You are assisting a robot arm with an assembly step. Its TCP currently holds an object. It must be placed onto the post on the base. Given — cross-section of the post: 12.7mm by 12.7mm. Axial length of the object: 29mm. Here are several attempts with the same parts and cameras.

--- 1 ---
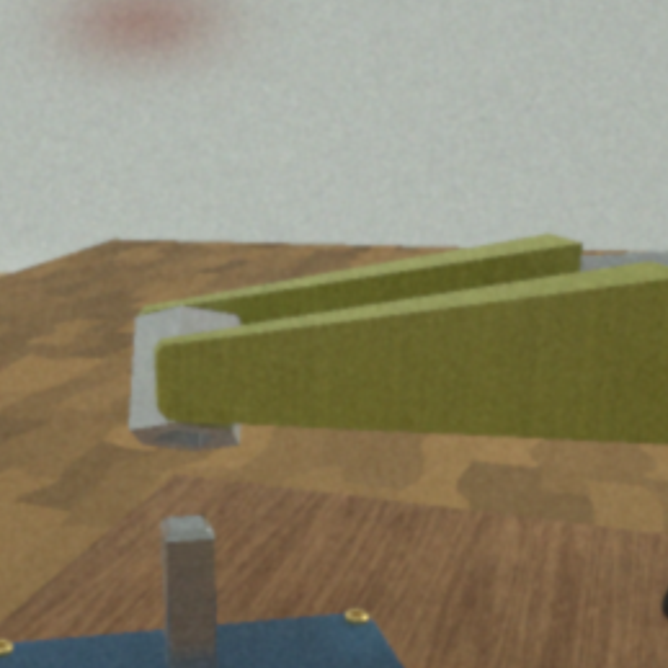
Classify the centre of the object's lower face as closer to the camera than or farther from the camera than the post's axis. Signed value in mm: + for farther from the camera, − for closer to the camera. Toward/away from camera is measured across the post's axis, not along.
-2
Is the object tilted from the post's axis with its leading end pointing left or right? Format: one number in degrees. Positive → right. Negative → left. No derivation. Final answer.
-4
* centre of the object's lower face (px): (185, 438)
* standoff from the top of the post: 23 mm

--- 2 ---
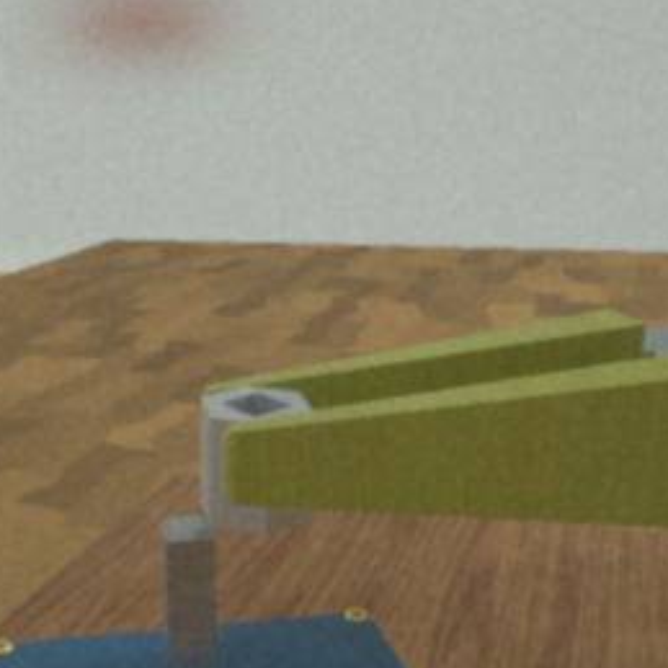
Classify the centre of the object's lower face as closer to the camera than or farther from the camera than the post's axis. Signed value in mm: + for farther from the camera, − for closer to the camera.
+3
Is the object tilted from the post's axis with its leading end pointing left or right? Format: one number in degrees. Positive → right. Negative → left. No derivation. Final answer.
-2
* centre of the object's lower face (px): (253, 511)
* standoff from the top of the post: 2 mm

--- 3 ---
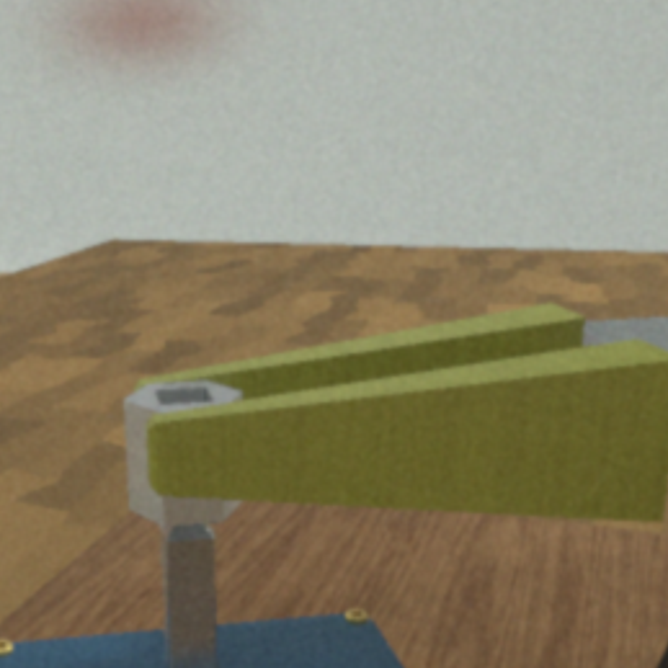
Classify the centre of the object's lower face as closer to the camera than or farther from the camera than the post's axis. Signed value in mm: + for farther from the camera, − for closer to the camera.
0
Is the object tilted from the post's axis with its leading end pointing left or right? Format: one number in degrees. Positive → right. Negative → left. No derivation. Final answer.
0
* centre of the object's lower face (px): (186, 505)
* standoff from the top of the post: 5 mm

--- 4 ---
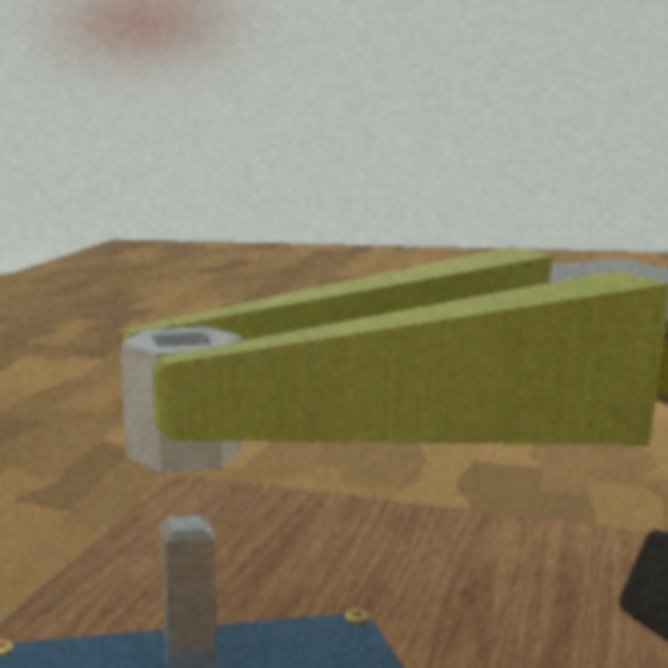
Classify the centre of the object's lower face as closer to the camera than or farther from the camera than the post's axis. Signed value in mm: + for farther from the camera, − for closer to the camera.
0
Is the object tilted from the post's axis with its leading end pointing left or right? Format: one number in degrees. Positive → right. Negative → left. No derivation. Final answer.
0
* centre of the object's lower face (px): (184, 453)
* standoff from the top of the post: 19 mm

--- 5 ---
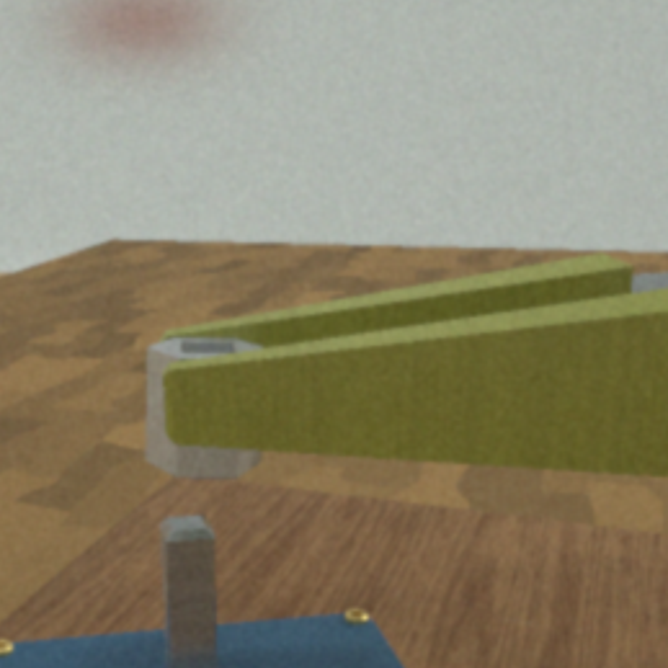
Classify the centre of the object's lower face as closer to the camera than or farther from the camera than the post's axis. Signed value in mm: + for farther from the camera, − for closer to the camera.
+1
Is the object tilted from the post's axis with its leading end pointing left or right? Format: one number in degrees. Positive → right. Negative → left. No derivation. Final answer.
-3
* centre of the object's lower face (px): (203, 462)
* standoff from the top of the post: 16 mm

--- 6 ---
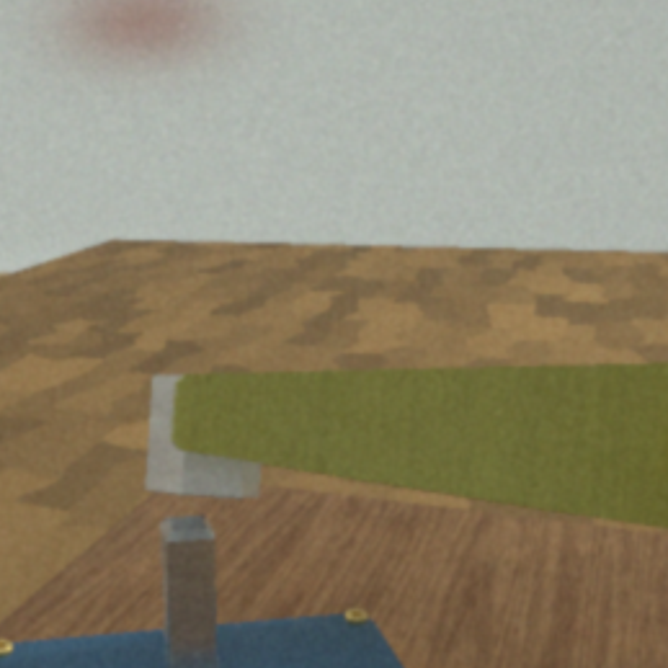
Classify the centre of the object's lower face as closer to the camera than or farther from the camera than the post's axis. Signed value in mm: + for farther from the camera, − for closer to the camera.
+1
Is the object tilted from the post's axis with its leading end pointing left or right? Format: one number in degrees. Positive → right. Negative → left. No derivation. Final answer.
-5
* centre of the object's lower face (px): (202, 493)
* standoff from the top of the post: 7 mm

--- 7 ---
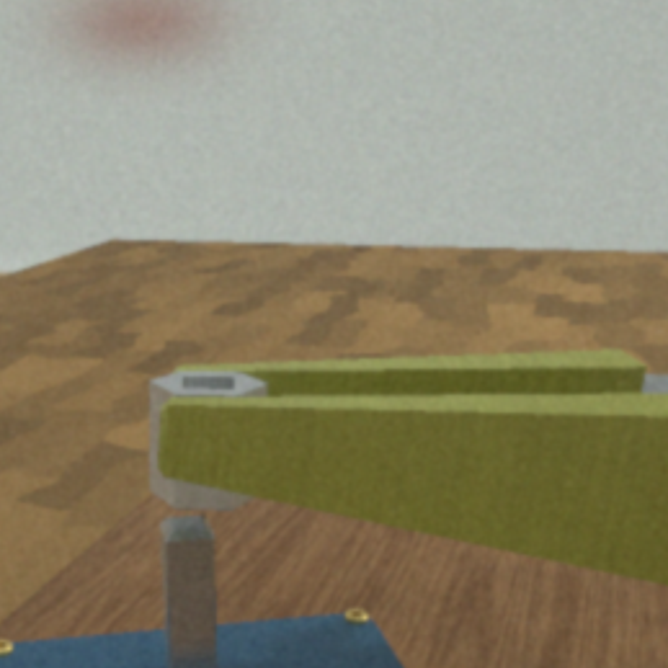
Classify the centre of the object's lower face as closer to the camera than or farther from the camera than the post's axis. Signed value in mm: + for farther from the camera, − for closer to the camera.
+4
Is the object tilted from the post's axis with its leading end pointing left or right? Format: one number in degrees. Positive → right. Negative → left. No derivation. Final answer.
-2
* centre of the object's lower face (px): (206, 493)
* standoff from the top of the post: 7 mm

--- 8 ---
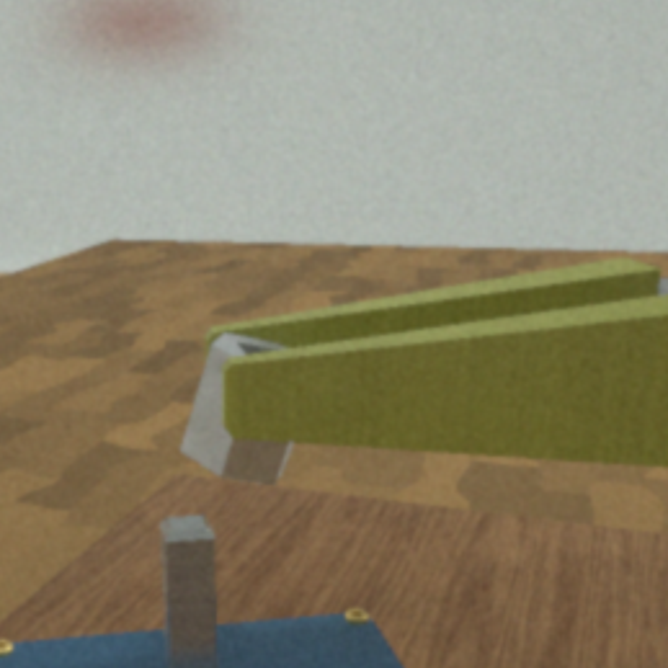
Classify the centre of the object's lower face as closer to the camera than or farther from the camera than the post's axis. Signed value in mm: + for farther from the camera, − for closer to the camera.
+7
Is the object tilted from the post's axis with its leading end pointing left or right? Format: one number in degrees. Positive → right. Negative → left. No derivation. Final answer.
-17
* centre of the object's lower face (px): (233, 460)
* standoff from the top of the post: 14 mm
